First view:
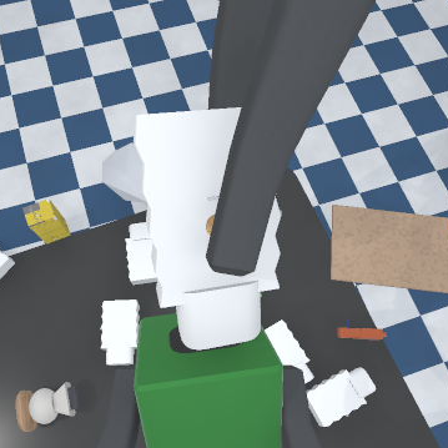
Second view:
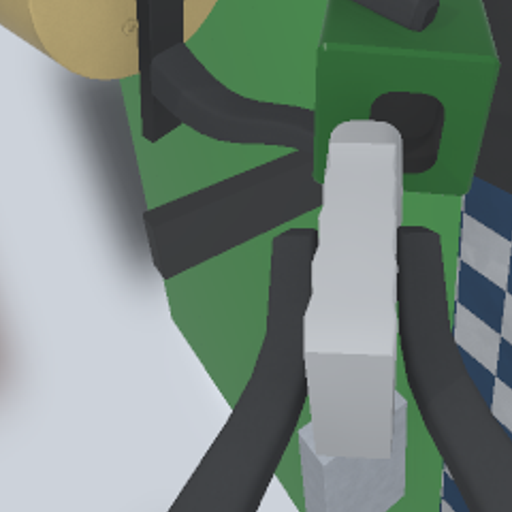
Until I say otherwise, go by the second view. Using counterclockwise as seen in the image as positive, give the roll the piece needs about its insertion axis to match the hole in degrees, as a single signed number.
-5
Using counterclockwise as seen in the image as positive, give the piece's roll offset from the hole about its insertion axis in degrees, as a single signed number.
5
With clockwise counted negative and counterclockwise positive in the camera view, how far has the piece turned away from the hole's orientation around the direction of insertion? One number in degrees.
+5°
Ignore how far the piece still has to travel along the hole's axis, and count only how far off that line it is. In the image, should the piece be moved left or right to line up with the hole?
Right
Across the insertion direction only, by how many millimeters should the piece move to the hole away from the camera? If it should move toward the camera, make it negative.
-2.3 mm
